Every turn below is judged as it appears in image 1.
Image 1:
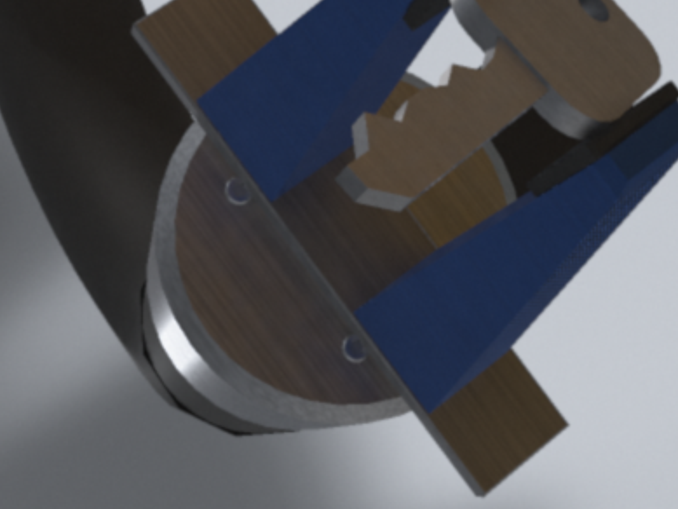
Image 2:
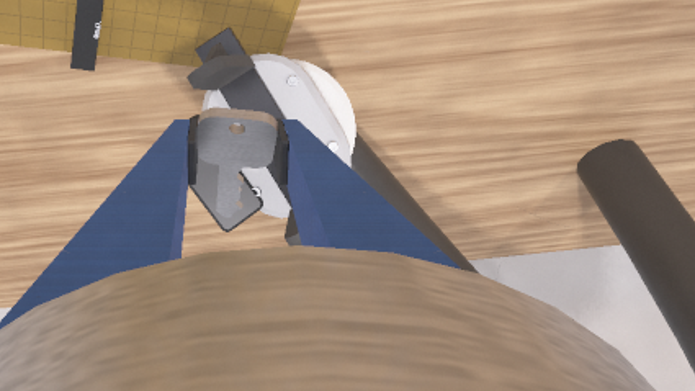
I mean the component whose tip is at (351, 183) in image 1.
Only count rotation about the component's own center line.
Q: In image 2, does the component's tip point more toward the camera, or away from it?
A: away
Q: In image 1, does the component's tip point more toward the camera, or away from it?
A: toward
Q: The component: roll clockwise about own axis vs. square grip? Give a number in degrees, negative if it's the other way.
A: -5
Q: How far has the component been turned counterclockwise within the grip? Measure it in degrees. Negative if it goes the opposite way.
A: 5
